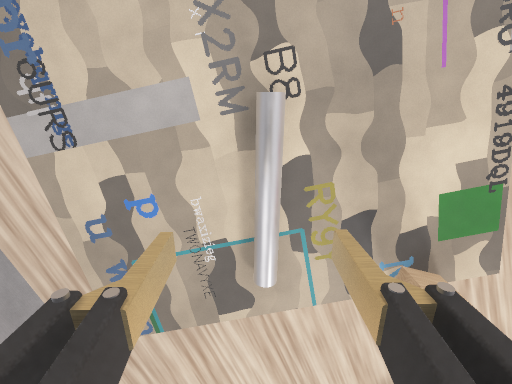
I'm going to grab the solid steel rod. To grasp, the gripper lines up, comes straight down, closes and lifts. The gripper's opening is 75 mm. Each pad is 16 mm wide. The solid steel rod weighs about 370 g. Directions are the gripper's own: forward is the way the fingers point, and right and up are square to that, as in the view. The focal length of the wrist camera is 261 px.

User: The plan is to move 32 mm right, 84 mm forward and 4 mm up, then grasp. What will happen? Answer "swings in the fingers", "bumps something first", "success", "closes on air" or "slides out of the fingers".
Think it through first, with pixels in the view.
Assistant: Open fingertips: (245, 184) and (341, 183)
Their height above the table: 5 mm
Way in: clear.
The fingers overlap it by 15 mm from their tips.
Width at the pads: 20 mm
Once gripped, the pads press on it head-on.
Weight: about 370 g
Center of mass: (267, 197), 9 mm horizontally from the middle of where it's gripped
The pads can hold that.
Answer: success
